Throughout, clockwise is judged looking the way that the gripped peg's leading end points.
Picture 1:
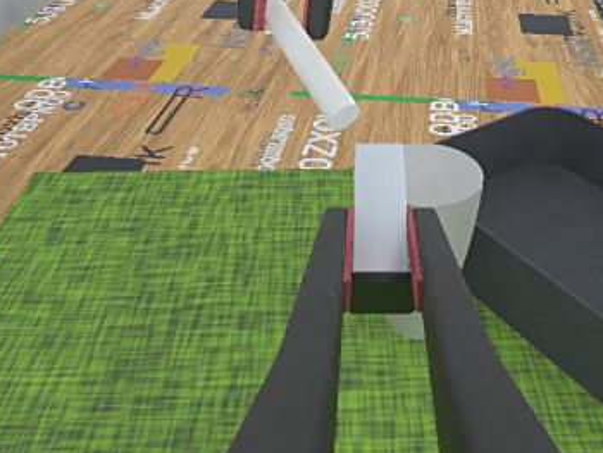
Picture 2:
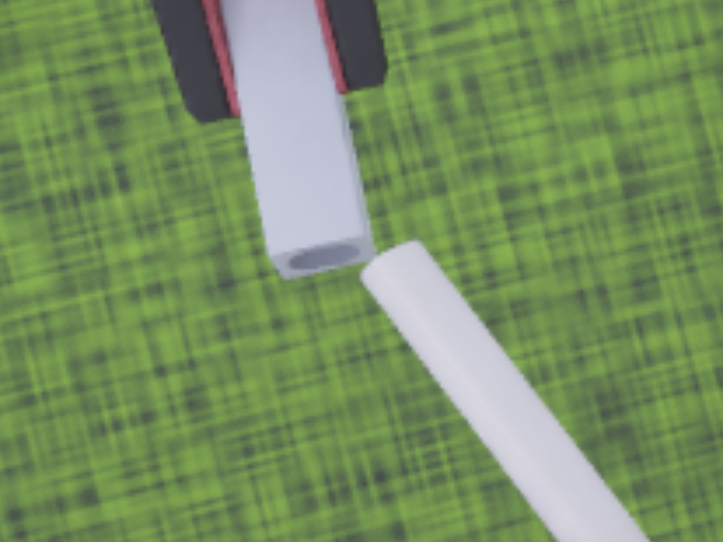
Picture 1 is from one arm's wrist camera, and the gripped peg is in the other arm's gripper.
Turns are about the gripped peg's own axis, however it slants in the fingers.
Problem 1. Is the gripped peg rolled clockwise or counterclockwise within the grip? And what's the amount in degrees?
31° clockwise
